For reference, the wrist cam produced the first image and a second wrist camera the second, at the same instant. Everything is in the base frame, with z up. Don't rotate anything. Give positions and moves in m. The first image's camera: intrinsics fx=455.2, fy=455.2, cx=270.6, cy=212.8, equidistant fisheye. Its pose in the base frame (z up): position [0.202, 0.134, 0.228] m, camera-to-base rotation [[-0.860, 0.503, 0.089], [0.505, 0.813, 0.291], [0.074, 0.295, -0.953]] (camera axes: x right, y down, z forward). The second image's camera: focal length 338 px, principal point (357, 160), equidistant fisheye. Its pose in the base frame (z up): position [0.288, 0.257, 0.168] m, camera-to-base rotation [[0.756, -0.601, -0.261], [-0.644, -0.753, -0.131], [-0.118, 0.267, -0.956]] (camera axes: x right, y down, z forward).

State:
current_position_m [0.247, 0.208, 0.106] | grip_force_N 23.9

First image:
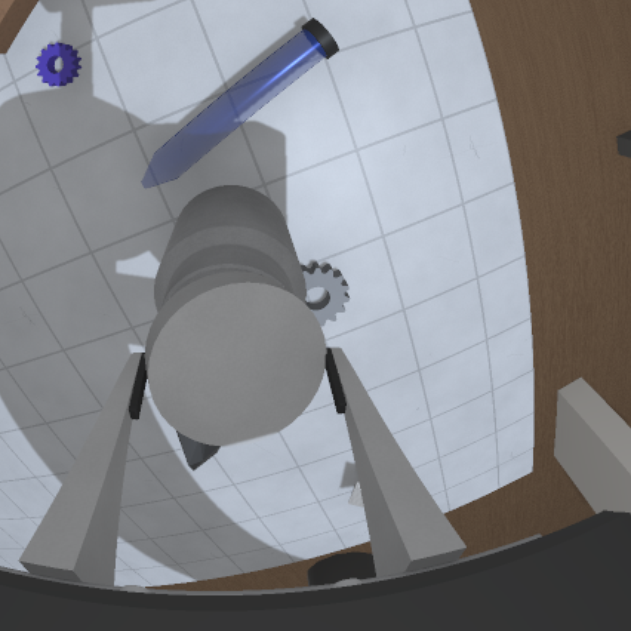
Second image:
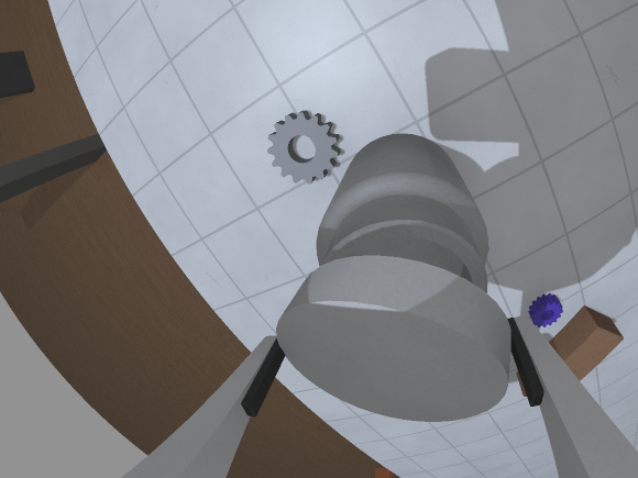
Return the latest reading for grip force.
23.9 N
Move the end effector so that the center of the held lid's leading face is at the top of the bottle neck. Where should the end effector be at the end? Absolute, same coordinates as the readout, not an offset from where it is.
[0.247, 0.208, 0.091]
